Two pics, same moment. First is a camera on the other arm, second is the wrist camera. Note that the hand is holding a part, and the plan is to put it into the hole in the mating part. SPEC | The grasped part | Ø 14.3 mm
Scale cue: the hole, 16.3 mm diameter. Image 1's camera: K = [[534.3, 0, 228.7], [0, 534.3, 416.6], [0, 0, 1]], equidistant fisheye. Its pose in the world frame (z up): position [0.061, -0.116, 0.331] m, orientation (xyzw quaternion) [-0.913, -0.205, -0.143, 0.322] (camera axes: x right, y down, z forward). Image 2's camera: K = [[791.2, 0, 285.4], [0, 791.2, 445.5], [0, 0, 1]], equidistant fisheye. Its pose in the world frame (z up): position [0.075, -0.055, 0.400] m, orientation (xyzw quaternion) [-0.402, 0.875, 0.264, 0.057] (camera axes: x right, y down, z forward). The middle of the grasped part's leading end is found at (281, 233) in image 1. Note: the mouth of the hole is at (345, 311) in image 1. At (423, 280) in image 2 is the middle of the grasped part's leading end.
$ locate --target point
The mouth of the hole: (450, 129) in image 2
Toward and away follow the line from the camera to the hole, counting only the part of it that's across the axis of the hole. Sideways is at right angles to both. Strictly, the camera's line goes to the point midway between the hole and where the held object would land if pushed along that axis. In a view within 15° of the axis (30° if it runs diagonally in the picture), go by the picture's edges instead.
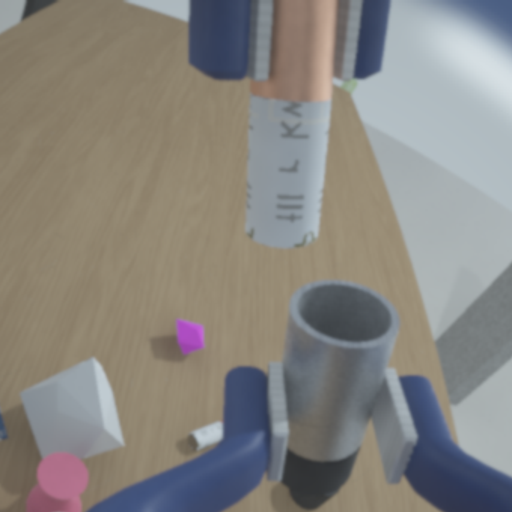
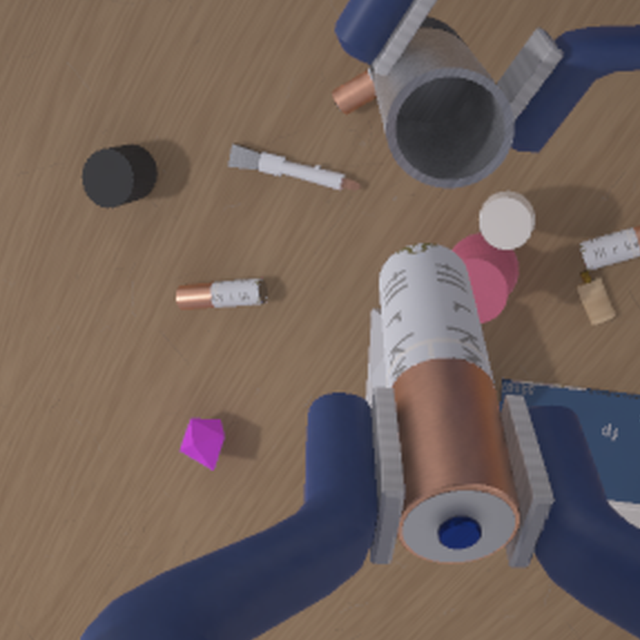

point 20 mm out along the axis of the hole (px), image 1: (366, 204)
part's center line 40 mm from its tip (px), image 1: (294, 31)
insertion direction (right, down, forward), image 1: [-0.03, 0.67, 0.74]
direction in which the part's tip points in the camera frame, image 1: [-0.01, 0.71, 0.70]
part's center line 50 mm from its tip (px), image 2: (459, 528)
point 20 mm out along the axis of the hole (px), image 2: (474, 181)
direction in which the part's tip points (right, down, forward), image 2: [0.05, -0.71, 0.70]
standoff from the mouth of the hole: 1.4 mm
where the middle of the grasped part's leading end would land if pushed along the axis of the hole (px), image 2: (422, 276)
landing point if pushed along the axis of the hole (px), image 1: (280, 240)

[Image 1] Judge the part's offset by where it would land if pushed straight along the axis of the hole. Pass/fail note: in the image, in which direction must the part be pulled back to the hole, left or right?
Right

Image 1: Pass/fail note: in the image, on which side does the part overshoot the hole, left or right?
Left

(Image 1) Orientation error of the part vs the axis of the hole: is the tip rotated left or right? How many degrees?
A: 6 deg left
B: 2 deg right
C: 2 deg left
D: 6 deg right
B

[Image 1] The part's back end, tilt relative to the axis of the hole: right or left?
left

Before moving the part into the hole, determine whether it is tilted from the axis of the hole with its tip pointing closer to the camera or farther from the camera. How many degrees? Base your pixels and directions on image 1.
closer, 3 deg

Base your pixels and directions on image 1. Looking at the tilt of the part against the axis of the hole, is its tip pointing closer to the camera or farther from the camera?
closer

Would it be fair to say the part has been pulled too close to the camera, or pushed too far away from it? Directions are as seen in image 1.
pushed

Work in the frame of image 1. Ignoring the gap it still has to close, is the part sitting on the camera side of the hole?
No

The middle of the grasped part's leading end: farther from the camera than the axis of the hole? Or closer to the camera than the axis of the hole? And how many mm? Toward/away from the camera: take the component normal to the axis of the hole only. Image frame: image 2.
farther, 22.6 mm
